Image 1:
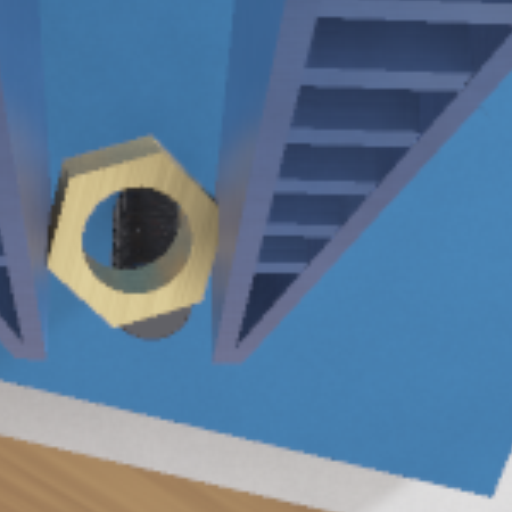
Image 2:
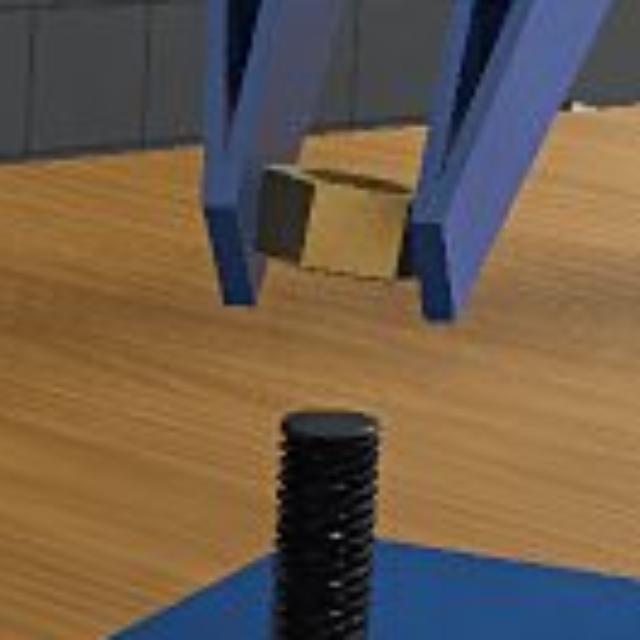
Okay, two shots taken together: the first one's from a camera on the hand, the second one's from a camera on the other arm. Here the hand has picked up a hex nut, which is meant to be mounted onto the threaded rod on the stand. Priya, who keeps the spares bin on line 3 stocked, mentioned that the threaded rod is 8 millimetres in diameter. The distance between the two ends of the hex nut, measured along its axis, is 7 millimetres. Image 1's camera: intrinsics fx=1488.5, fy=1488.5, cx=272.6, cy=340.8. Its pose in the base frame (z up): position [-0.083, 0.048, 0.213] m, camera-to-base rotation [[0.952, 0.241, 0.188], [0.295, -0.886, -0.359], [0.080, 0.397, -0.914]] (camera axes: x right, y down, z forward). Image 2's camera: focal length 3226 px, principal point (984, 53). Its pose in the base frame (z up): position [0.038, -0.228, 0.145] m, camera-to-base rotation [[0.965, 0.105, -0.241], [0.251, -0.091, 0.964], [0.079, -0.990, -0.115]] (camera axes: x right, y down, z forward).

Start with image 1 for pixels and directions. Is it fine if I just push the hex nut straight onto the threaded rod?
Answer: No. Swing the hex nut's tail end 7.2° left and 3.8° away from the camera, pivoting on its leading end. Move the hex nut 2.1 mm right and 11.6 mm away from the camera. Then guide it straight on.
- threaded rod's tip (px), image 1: (150, 302)
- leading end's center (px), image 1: (127, 219)
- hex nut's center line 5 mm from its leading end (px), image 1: (134, 235)
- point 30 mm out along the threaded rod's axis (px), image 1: (152, 453)
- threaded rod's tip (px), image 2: (331, 420)
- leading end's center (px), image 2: (340, 263)
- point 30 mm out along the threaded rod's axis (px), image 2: (352, 38)
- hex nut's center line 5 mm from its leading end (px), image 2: (352, 203)
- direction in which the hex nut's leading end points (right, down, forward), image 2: [-0.20, 0.98, 0.05]
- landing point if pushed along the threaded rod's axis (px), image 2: (333, 385)
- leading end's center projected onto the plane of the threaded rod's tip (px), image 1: (128, 182)
